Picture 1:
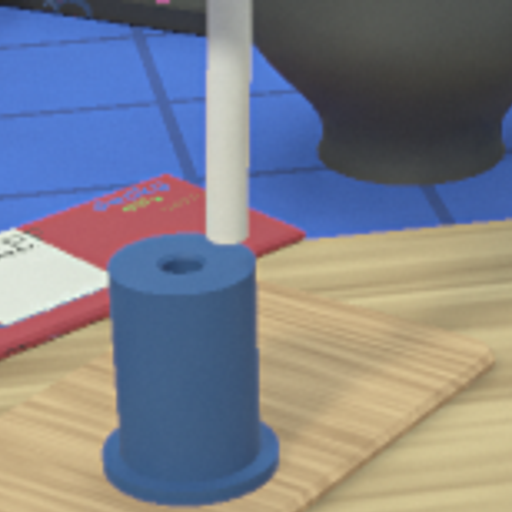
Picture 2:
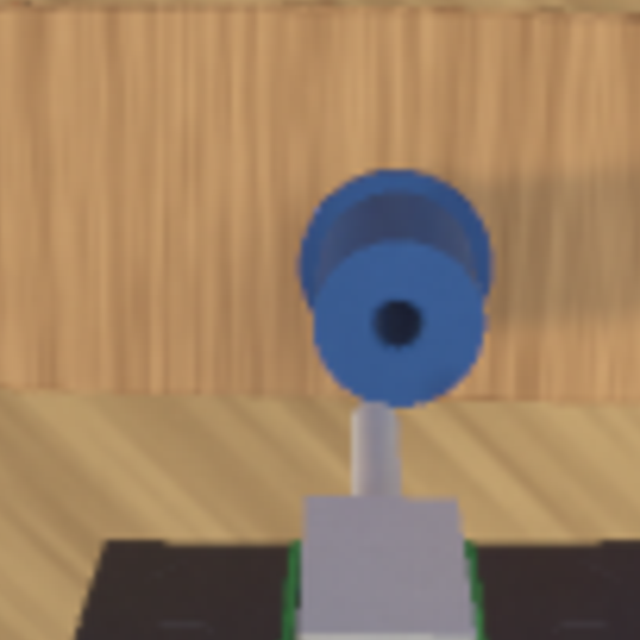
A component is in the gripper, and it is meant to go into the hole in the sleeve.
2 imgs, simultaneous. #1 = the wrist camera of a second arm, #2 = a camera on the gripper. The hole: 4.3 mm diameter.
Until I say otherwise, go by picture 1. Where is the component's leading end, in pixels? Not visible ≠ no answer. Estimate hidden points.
(226,235)

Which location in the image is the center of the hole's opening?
(181,263)

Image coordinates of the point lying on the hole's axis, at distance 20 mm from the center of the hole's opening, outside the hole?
(172,68)

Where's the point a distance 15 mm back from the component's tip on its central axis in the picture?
(228,85)

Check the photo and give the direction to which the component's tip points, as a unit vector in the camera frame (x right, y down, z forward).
[-0.01, 0.78, 0.63]

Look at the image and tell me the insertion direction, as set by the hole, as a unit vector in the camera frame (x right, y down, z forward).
[0.03, 0.79, 0.61]

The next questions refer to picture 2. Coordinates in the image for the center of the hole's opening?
(398,325)

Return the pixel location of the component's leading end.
(374,423)

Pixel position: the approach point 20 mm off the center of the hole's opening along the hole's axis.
(402,394)

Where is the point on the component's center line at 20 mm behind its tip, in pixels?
(377,516)

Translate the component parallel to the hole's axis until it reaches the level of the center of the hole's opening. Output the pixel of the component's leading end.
(373,403)

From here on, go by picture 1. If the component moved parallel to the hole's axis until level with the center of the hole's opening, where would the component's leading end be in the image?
(228,286)

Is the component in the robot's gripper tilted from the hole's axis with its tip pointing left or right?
left

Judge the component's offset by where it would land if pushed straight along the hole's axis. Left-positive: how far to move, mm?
5 mm

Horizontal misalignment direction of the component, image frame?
right

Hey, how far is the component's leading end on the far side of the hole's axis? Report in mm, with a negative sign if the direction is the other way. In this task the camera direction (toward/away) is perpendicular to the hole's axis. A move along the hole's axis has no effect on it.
-6

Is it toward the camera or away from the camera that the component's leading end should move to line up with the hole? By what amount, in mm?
away, 6 mm
